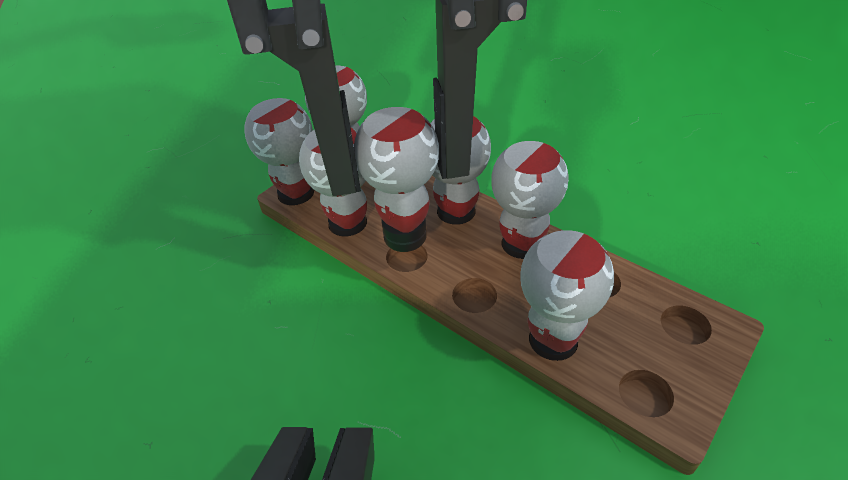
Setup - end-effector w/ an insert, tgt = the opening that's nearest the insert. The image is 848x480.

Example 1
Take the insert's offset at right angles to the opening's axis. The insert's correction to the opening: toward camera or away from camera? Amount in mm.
Away from camera, 6.1 mm.
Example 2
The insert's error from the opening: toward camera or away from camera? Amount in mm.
Toward camera, 6.1 mm.
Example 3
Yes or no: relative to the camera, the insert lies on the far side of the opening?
No
